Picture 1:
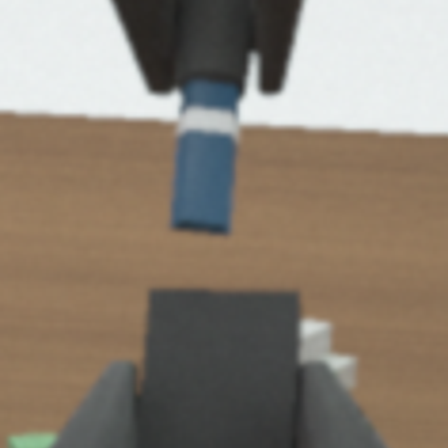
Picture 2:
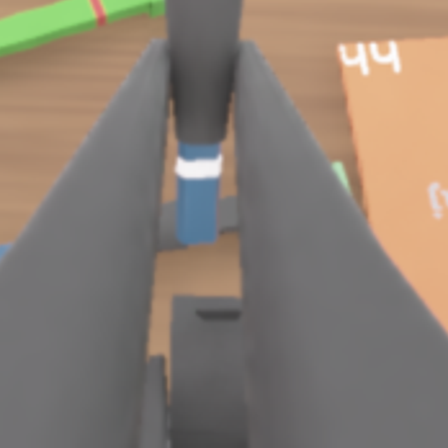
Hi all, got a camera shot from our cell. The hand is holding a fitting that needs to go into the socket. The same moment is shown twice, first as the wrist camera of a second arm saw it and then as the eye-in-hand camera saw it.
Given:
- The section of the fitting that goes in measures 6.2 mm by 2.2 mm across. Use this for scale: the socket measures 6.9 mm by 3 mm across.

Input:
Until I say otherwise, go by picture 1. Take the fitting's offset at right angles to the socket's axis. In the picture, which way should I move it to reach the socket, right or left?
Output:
right

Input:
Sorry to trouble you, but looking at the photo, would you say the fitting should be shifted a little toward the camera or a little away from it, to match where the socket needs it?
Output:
toward

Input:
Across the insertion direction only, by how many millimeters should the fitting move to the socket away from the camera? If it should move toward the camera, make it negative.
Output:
-2.5 mm
